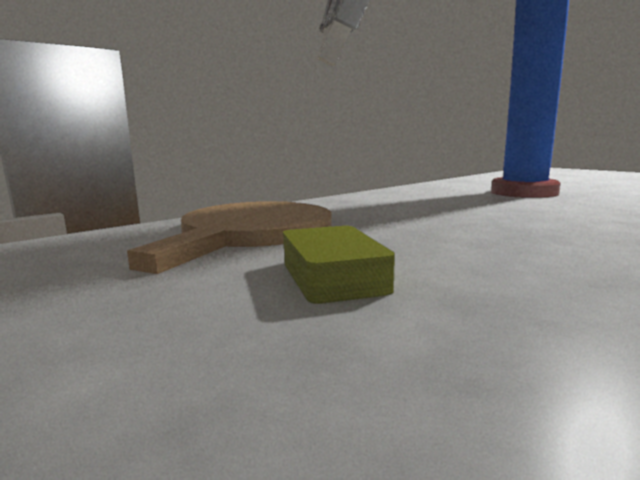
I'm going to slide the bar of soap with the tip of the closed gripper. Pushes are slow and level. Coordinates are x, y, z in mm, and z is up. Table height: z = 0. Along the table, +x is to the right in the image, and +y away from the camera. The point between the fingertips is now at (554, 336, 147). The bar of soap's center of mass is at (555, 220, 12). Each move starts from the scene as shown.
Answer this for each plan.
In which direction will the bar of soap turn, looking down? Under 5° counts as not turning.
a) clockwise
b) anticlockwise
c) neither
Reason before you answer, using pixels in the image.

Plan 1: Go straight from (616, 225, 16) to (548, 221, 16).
Center of mass: (333, 259)
Path: (427, 250) to (322, 253)
Looking along the push, its line passes 1 mm right of the center of mass.
That leaves almost no lever to turn it.
Answer: c

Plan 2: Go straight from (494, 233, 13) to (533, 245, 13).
Center of mass: (333, 259)
Path: (241, 253) to (300, 247)
Looking along the push, its line passes 31 mm left of the center of mass.
Pushing on the left turns it clockwise.
Answer: a

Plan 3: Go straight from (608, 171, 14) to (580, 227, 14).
Center of mass: (333, 259)
Path: (435, 281) to (371, 252)
Looking along the push, its line passes 25 mm right of the center of mass.
The fingertip meets that side 79° from head-on, so it slides along it, and the force ends up near the center of mass.
Answer: c
